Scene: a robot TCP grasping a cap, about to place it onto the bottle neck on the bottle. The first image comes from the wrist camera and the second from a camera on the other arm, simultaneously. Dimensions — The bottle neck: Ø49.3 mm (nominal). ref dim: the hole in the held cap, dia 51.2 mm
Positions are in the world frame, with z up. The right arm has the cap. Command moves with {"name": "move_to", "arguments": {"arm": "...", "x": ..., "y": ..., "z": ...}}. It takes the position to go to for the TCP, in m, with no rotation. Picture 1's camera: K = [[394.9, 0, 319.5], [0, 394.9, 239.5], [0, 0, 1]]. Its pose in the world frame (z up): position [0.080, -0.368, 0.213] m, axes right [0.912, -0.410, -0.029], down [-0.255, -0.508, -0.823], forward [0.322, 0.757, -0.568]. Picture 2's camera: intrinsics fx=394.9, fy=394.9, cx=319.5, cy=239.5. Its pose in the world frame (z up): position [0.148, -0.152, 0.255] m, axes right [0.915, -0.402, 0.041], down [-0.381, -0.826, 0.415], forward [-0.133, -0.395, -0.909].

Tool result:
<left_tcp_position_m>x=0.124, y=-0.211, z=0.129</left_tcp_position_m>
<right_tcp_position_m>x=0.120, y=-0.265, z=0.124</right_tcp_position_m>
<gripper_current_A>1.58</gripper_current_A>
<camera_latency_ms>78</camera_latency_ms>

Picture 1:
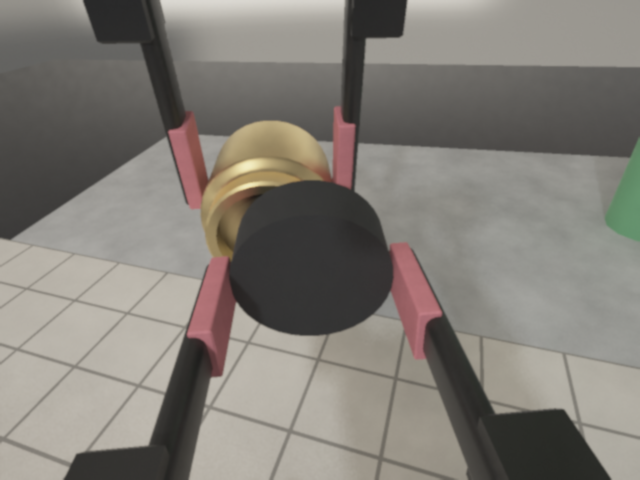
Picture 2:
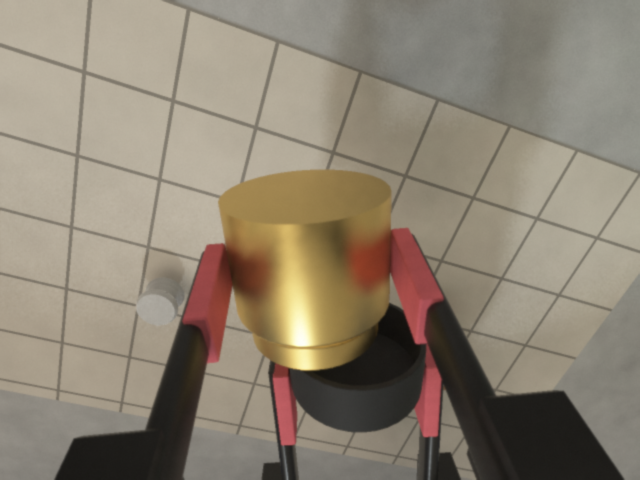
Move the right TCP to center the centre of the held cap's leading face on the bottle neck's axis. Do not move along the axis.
{"name": "move_to", "arguments": {"arm": "right", "x": 0.105, "y": -0.259, "z": 0.124}}
